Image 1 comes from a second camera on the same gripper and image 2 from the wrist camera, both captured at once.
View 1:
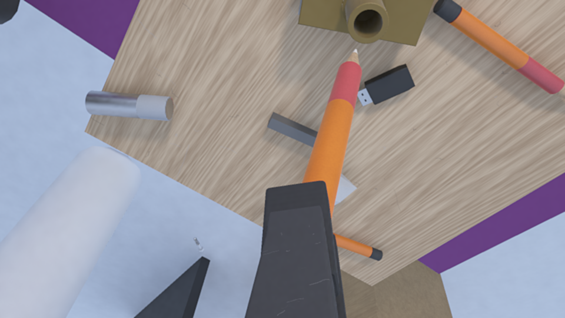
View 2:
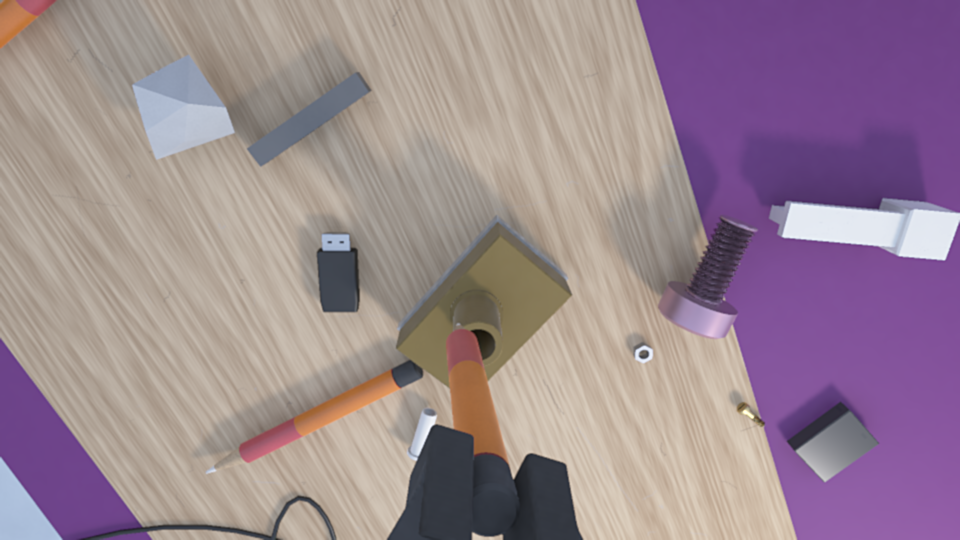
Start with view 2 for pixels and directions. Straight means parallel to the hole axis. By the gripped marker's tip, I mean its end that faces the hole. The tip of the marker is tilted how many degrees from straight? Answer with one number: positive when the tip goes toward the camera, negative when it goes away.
-9.0°
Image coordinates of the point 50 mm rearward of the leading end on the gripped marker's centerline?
(464, 362)
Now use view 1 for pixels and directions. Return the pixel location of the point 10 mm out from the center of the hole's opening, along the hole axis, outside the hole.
(369, 30)
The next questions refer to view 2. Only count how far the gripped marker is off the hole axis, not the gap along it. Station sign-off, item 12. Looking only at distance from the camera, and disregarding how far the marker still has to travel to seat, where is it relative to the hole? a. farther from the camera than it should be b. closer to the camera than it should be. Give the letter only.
b
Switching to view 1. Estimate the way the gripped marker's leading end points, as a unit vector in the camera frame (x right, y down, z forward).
[0.25, -0.62, 0.74]
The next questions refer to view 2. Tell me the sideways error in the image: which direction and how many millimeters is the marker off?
Left, 9 mm
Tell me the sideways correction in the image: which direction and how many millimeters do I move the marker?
Right, 9 mm
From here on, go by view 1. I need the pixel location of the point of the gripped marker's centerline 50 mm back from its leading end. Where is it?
(344, 92)
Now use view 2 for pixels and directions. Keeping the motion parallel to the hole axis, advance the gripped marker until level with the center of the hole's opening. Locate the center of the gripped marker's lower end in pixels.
(458, 321)
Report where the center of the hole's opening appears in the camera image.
(478, 345)
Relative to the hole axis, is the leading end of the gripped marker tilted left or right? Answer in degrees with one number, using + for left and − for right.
3.3
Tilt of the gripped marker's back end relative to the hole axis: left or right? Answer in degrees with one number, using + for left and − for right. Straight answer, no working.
-3.3
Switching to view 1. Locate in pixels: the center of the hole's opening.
(368, 24)
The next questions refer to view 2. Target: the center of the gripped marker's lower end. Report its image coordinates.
(458, 324)
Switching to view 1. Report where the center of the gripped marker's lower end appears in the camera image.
(355, 50)
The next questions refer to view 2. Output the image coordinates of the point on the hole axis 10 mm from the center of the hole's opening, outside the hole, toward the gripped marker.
(478, 355)
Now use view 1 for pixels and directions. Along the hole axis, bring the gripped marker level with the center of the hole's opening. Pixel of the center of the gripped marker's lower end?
(355, 47)
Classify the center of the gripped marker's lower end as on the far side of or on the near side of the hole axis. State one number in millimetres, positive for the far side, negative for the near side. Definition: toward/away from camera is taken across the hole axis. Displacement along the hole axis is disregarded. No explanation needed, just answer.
11
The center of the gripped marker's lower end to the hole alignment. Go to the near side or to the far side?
Near side
